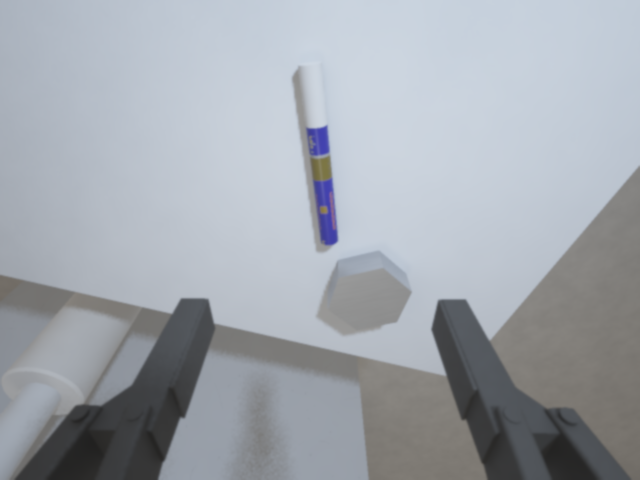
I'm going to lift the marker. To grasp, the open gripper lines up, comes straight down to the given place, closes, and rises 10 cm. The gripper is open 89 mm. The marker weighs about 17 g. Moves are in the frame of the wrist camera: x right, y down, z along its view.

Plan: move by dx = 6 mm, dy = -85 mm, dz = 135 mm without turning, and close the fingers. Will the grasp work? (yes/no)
yes
